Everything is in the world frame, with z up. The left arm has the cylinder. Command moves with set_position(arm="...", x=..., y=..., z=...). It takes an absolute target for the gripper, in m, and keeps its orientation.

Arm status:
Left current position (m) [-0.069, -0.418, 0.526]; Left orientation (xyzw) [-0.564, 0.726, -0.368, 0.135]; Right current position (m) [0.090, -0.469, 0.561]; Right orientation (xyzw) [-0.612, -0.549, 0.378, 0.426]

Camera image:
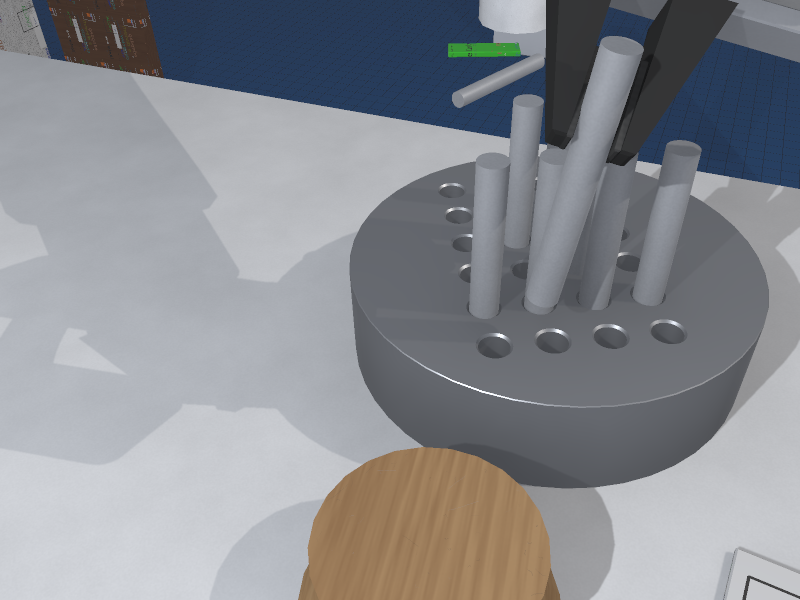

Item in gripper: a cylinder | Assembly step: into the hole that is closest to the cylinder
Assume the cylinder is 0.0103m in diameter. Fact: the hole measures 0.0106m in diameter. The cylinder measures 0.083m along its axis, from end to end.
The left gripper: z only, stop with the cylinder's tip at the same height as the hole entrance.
set_position(arm="left", x=-0.069, y=-0.418, z=0.508)
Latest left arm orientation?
[-0.564, 0.726, -0.368, 0.135]
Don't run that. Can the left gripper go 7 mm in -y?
set_position(arm="left", x=-0.069, y=-0.425, z=0.526)
